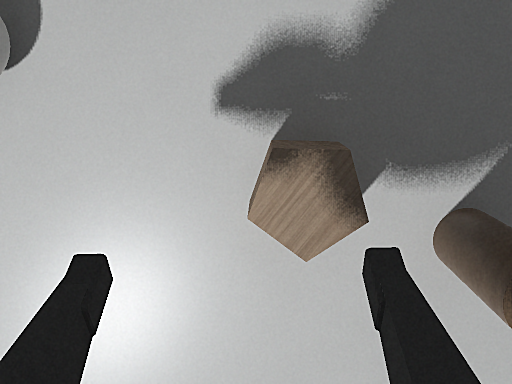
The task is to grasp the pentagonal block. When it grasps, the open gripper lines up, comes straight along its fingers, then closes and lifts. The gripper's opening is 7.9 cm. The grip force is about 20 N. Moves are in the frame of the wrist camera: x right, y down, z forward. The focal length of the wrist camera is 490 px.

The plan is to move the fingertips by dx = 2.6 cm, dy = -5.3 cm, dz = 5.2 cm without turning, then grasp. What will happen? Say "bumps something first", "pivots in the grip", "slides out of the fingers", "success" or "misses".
misses
